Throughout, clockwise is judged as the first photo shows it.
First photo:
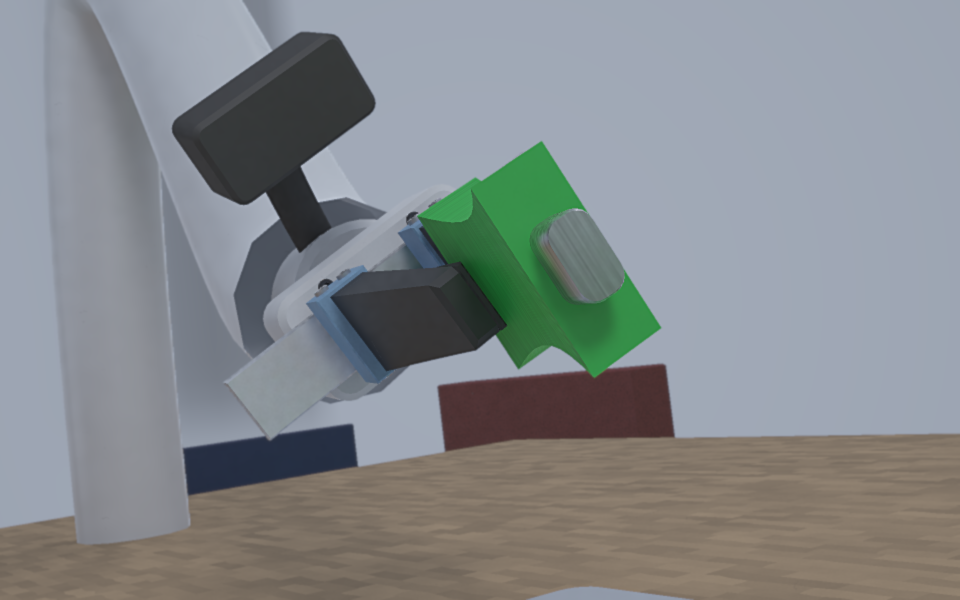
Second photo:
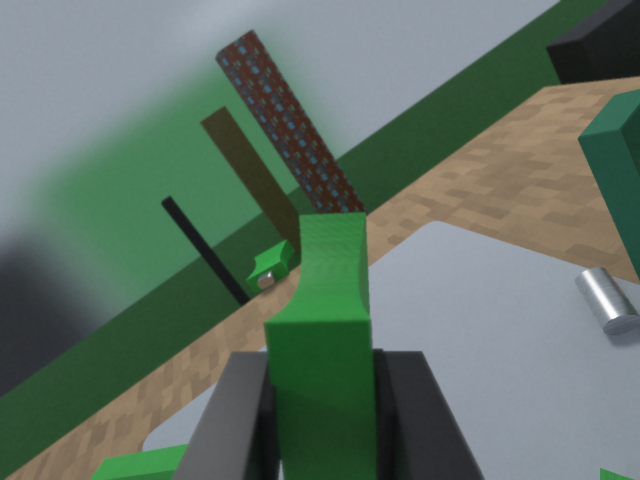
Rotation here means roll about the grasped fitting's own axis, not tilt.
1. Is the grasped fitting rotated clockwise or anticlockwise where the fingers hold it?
Clockwise
